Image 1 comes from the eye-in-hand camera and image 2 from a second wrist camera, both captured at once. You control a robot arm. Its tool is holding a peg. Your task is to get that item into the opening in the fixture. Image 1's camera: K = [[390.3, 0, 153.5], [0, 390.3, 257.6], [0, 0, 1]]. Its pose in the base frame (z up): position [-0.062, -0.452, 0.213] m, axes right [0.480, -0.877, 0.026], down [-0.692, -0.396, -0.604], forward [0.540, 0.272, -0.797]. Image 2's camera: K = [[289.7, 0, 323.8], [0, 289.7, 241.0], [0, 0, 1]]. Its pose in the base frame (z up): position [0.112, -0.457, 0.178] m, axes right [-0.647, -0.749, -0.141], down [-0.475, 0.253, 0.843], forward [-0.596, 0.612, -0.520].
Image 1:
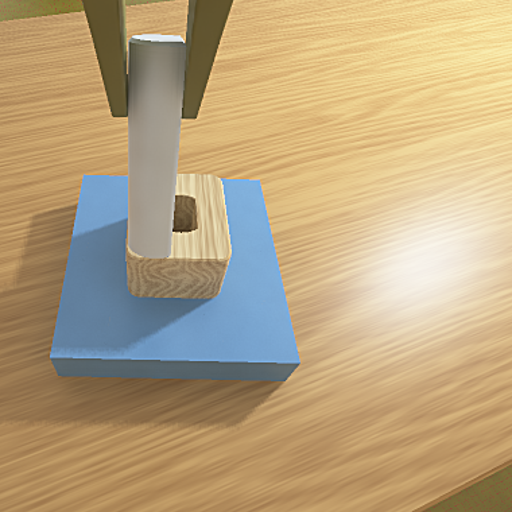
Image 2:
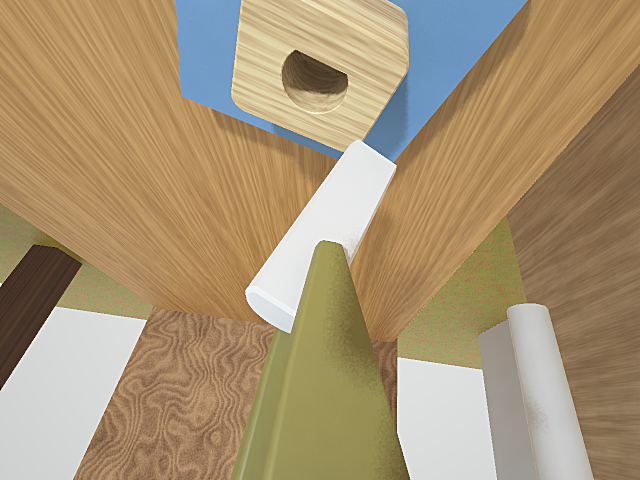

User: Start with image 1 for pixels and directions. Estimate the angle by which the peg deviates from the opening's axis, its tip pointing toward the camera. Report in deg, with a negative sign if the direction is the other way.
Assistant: 18
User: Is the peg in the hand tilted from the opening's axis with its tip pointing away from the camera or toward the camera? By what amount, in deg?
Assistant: 18° toward
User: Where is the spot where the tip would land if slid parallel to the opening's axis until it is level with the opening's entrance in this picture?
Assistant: (153, 264)
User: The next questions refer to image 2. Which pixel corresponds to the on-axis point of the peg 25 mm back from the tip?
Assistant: (350, 195)
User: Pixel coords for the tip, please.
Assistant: (370, 161)
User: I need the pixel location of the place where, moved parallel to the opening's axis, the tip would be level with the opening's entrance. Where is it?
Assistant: (372, 140)
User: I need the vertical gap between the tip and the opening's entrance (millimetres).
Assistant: 14.7
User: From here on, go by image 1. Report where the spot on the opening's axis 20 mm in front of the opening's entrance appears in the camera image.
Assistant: (183, 184)
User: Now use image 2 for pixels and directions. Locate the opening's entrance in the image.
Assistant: (314, 83)
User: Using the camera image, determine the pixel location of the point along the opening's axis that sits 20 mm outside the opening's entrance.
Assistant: (306, 112)
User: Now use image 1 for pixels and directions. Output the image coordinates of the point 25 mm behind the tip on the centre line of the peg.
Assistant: (157, 194)
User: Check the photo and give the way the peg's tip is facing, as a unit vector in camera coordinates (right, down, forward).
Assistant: [-0.04, 0.82, 0.57]
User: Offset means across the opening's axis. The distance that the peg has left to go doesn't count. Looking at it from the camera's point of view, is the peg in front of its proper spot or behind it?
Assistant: front
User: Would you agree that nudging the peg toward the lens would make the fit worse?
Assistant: Yes
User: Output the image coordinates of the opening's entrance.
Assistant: (180, 212)
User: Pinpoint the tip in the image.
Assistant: (154, 245)
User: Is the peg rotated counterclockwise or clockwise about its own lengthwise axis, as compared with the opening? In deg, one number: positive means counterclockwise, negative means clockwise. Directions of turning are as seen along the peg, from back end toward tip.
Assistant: 0
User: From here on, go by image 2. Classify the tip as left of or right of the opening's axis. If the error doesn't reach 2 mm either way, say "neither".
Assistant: right
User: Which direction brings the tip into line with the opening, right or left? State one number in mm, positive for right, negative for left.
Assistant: -29.4
